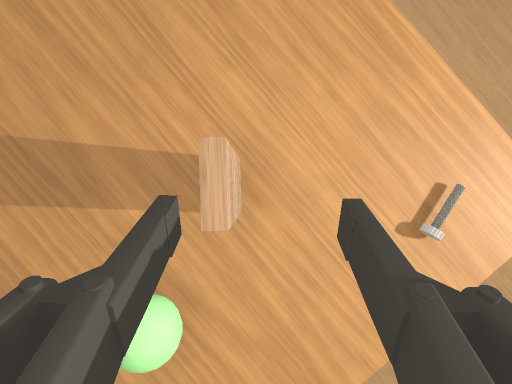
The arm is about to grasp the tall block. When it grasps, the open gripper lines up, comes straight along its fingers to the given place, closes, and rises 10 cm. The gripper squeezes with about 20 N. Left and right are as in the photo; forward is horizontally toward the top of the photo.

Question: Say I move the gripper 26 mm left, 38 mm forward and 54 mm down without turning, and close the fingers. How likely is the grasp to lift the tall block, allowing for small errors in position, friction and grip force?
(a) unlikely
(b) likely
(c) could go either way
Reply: b

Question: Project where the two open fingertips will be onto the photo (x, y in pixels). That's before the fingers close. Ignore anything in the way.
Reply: [160, 142] and [272, 144]

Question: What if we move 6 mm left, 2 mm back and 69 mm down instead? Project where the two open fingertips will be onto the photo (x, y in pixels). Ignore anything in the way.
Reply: [198, 209] and [301, 211]

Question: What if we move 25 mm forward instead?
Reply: [179, 155] and [339, 157]

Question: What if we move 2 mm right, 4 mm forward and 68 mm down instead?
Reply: [210, 199] and [313, 201]

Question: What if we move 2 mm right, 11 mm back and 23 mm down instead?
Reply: [195, 233] and [330, 236]

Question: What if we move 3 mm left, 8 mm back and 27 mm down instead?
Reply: [187, 226] and [318, 229]

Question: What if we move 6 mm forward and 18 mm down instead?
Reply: [189, 198] and [329, 201]

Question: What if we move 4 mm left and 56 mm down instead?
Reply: [198, 207] and [308, 209]

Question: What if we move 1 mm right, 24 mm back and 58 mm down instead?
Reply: [207, 246] and [316, 249]
